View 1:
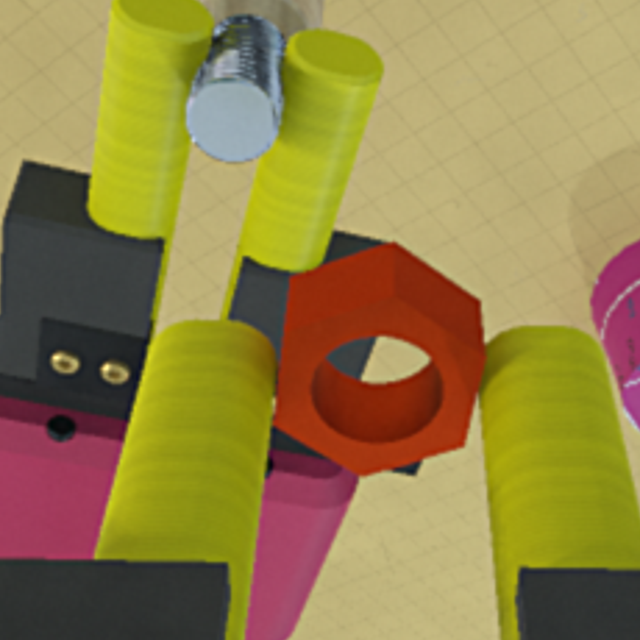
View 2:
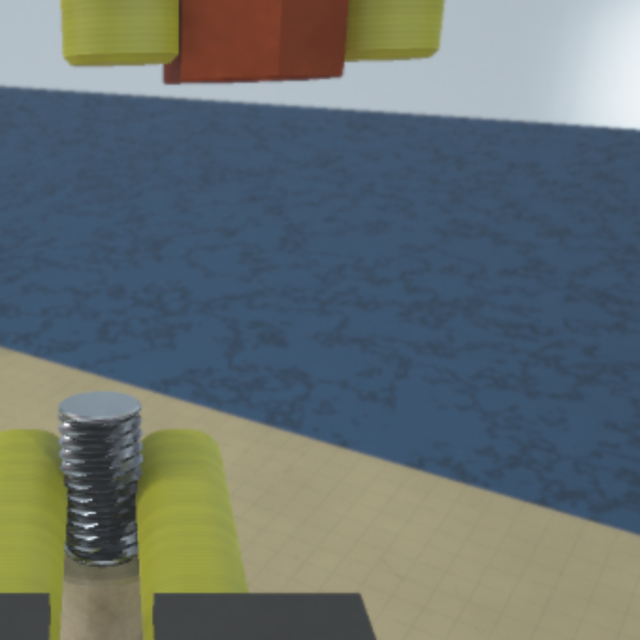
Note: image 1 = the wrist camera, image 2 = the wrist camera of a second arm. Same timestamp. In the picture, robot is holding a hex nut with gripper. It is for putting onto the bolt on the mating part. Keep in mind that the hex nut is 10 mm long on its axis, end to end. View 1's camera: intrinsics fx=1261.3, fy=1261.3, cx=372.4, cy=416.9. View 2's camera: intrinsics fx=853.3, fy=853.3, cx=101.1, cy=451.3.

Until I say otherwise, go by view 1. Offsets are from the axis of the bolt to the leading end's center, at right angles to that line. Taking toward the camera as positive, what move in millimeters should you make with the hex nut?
1.7 mm
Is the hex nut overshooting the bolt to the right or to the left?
right
